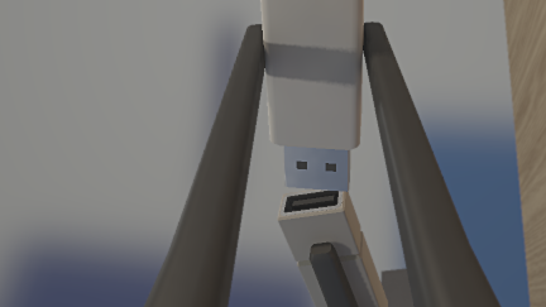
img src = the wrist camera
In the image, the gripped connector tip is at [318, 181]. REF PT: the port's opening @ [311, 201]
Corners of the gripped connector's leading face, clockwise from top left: [288, 171], [350, 175], [349, 192], [284, 188]

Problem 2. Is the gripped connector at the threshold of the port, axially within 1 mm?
No
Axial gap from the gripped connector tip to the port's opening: 14 mm
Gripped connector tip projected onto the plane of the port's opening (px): [337, 233]

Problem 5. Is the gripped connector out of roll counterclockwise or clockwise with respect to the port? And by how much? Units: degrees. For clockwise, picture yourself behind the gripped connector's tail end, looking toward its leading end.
0 degrees

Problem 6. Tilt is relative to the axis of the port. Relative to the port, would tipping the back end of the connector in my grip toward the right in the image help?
No

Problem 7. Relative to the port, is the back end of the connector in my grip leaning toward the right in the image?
Yes

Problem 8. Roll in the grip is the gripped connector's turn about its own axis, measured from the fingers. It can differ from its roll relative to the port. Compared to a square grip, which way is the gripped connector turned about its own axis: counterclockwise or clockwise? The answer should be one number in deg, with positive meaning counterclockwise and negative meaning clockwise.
-8

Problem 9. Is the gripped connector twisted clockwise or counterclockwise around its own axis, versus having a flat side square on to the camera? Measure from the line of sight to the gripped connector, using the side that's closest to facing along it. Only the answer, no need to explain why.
Clockwise

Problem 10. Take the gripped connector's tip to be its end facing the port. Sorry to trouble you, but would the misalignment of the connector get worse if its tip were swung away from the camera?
Yes

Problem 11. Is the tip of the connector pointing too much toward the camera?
No

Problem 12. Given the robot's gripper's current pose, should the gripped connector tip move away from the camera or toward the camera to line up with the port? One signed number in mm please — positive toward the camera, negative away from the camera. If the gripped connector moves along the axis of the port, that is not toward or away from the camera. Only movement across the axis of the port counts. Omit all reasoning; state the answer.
-12

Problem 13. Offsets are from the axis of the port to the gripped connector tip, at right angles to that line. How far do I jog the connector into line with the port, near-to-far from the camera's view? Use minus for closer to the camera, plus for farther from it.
+12 mm
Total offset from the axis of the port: 12 mm
